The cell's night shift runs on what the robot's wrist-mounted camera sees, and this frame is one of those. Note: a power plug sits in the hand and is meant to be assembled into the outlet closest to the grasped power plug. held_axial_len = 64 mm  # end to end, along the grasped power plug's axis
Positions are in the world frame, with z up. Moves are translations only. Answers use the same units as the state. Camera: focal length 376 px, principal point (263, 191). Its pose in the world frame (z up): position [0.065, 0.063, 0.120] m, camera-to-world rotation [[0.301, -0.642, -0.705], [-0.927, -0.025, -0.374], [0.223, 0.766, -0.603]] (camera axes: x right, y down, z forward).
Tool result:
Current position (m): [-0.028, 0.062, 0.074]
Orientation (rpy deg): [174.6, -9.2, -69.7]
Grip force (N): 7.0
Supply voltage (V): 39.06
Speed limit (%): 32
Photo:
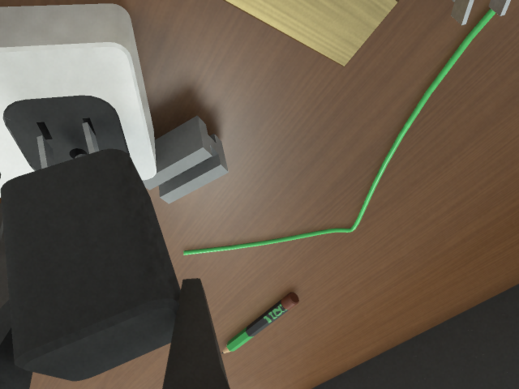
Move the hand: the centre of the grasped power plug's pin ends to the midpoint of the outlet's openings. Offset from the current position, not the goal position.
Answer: [-0.001, 0.001, -0.004]
